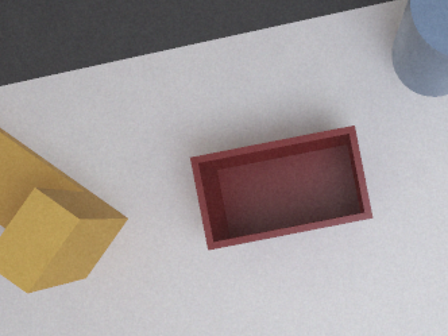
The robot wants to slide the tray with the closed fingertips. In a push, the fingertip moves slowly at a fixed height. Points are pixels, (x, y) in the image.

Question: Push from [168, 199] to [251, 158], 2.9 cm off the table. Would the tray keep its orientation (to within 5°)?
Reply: No.
